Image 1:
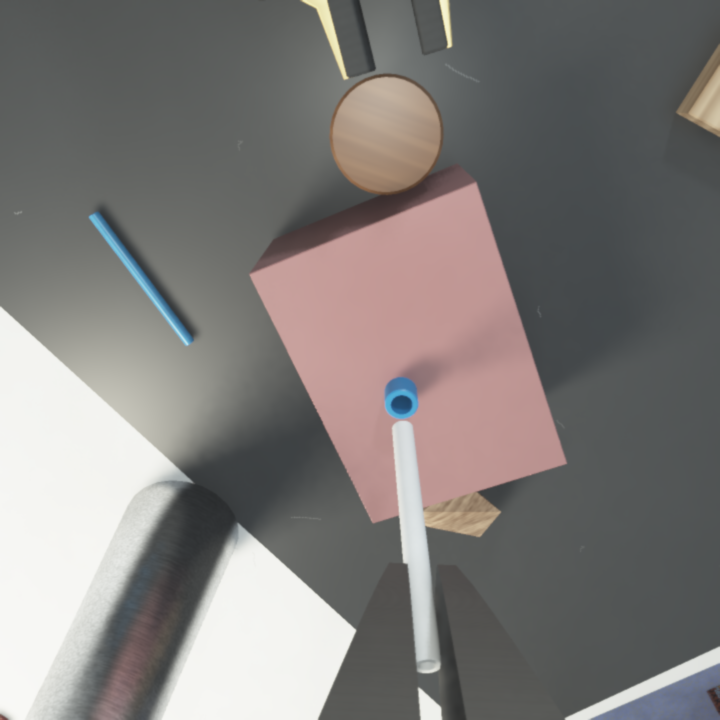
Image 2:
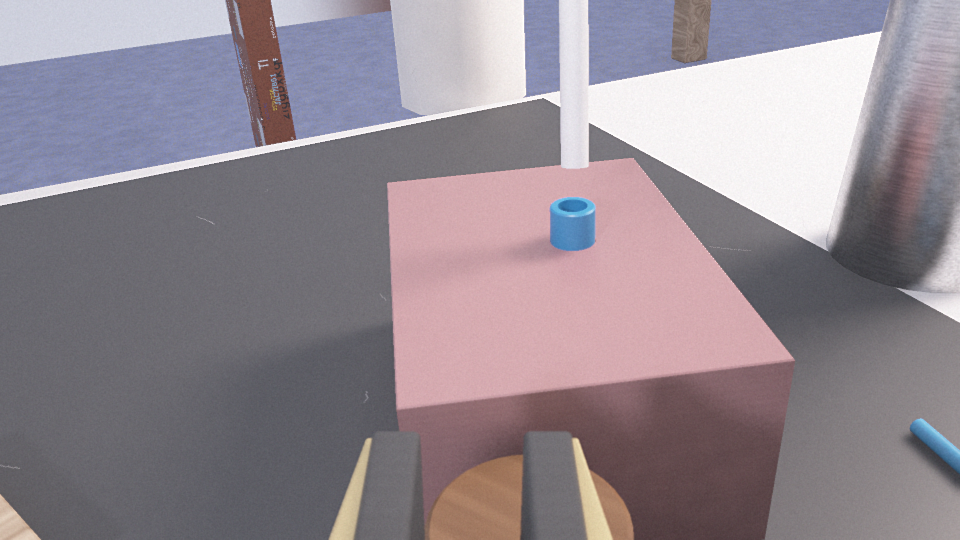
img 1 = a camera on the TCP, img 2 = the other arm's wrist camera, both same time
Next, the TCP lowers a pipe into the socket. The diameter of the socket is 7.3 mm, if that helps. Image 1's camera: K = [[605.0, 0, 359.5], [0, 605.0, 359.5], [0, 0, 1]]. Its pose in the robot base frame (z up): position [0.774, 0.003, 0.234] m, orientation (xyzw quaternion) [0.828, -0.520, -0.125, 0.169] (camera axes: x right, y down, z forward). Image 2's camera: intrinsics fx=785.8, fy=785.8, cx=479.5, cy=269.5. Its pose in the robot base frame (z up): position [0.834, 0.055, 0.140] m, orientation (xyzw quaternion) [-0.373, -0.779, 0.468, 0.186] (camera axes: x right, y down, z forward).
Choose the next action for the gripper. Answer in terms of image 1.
Tilt the pipe's back end 13.8° to the near side, pivoting on its tip. Shift the pipe 3.8 mm to the near side. Then slide it straight in.
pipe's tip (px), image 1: (402, 428)
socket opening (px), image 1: (401, 404)
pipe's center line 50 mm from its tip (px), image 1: (416, 566)
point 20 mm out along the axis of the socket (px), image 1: (403, 436)
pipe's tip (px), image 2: (574, 166)
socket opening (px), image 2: (572, 205)
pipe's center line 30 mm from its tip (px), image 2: (573, 37)
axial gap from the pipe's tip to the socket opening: 8.7 mm
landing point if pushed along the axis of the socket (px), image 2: (574, 199)
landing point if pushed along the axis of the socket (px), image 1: (401, 415)
